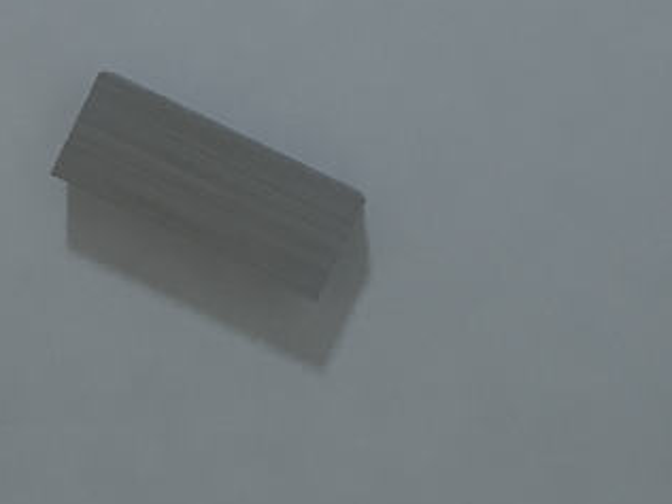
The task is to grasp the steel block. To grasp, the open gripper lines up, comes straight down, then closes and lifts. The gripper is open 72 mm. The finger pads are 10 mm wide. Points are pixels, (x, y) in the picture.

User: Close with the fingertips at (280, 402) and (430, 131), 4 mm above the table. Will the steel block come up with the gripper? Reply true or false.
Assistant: false
